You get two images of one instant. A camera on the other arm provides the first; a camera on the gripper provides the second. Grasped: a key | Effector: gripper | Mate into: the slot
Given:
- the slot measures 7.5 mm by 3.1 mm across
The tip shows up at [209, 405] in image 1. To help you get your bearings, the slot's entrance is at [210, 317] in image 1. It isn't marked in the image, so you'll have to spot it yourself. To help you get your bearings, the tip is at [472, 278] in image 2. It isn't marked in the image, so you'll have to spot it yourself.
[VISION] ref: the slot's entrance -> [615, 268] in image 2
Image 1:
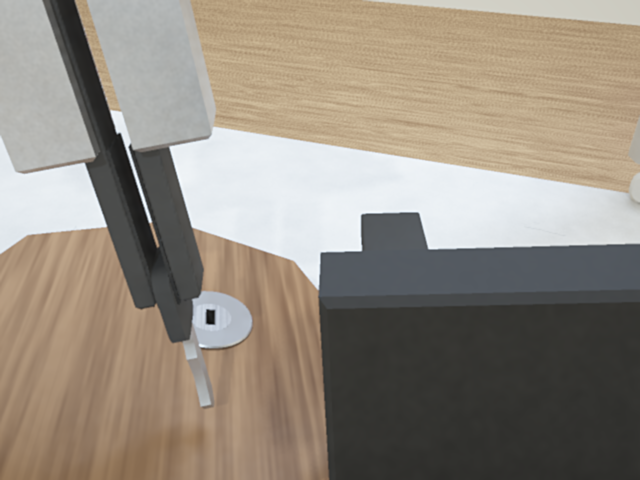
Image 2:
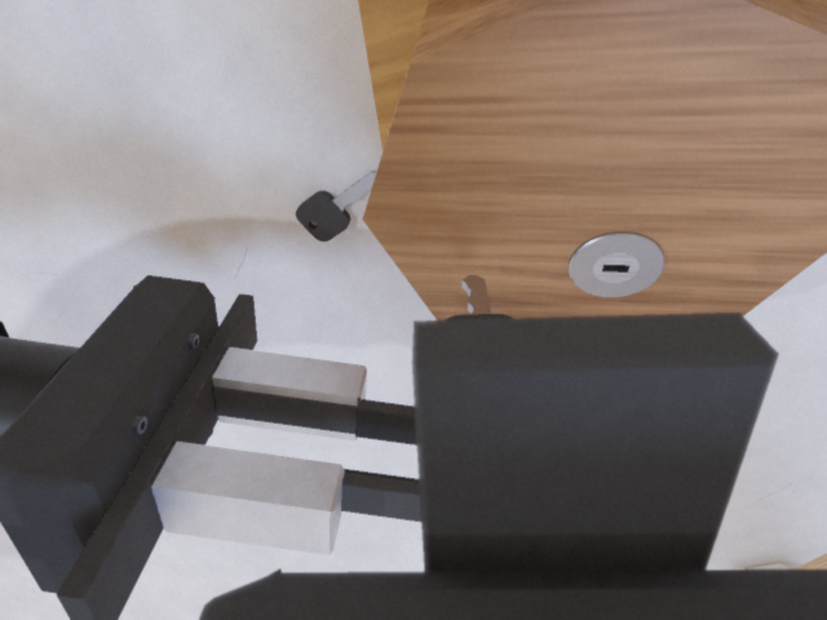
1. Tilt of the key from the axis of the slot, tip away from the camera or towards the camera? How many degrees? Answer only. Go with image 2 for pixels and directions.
Away, 20 degrees

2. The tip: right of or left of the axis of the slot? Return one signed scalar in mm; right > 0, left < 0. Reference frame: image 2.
-41.9

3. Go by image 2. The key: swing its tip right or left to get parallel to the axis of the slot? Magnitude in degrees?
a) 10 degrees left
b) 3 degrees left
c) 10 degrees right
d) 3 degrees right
c

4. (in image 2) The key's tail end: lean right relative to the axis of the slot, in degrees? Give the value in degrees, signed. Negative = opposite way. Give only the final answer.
10
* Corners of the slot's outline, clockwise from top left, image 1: [205, 309], [215, 309], [215, 325], [205, 324]
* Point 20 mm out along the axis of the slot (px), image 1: [218, 266]
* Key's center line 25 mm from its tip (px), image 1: [183, 324]
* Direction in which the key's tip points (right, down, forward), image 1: [0.16, 0.88, 0.44]
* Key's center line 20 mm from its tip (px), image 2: [477, 311]
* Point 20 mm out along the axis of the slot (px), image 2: [622, 320]
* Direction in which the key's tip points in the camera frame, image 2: [0.03, -0.50, 0.87]
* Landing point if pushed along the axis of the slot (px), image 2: [474, 262]
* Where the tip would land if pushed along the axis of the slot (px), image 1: [206, 423]
